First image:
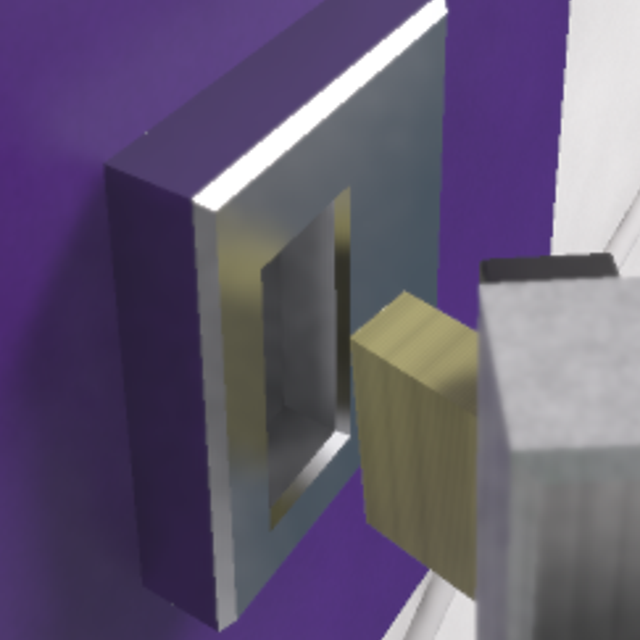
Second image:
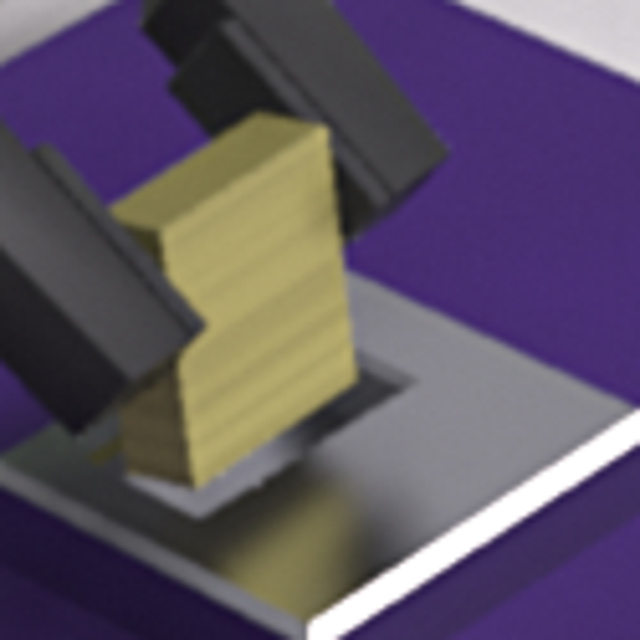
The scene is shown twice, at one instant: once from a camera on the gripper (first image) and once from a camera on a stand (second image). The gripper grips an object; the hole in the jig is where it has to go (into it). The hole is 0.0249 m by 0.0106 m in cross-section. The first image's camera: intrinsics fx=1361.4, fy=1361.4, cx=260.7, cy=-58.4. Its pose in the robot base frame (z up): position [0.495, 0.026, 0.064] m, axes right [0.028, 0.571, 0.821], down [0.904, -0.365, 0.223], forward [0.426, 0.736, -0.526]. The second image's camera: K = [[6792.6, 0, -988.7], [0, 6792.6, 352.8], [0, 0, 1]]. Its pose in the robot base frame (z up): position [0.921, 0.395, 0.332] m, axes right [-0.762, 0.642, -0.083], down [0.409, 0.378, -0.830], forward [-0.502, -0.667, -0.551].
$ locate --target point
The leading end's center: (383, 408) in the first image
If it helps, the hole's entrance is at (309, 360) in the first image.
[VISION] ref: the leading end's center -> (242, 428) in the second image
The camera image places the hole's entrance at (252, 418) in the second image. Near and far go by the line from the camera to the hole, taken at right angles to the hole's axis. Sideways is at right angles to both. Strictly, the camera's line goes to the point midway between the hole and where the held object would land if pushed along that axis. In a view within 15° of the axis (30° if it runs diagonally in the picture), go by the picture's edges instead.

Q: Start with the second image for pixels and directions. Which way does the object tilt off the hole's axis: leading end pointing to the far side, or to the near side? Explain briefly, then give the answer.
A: Leading end at (242, 428)
20 mm back along its center line: (213, 201)
If it were straight, that would be at (247, 216)
The difference has a component of 18.6 px to the far side
At about 6.92 px/mm, that's 18.6 / 6.92 = 2.7 mm
Its rear end leans asin(2.7 / 20) = 8° that way, so its leading end points to the near side
So: near side
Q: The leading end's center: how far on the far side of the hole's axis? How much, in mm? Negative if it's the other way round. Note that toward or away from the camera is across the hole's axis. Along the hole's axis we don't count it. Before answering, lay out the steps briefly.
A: The second image: leading end at (242, 428), hole at (252, 418)
The first image: leading end at (383, 408), hole at (309, 360)
Let g be the gap along the axis, d the offset away from the second image's camera, and s the offset to the right in the second image
s ≈ -0.8 mm
In the second image it looks -0.8 mm out along the axis: 0.83 g + 0.56 d = -0.8
In the first image it looks 7.1 mm out along the axis: 0.91 g - 0.41 d + 0.01 s = 7.1
Solving: g = 4.3 mm, d = -7.8 mm
So: -7.8
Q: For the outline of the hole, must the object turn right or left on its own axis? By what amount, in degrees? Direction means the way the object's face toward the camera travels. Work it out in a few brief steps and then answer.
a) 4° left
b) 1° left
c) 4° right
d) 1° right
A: Across its leading end, its midline runs from (208, 420) to (276, 436)
Matched to the hole, that would run from (210, 419) to (274, 438)
So it's rolled about 4° right
So: a
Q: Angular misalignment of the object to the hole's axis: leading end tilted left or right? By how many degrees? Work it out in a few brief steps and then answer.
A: Leading end at (242, 428)
20 mm back along its center line: (213, 201)
If it were straight, that would be at (247, 216)
The difference has a component of 33.7 px left
At about 13.02 px/mm, that's 33.7 / 13.02 = 2.6 mm
Its rear end leans asin(2.6 / 20) = 7° that way, so its leading end points right
So: 7° right
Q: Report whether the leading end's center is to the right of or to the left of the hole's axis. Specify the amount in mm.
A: 0.8 mm left
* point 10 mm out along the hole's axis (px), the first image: (419, 411)
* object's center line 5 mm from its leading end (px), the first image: (430, 439)
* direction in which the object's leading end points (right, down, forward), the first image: [-0.70, -0.27, 0.66]
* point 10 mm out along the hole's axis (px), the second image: (255, 315)
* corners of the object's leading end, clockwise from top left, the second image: (127, 475), (288, 366), (356, 382), (195, 492)
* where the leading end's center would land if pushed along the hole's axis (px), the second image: (241, 473)
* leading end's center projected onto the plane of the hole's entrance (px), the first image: (339, 387)
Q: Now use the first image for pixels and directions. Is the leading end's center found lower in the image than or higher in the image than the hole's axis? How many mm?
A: 1.0 mm lower
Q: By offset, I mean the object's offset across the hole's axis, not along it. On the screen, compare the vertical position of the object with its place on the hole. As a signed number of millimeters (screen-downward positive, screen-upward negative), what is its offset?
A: +1.0 mm
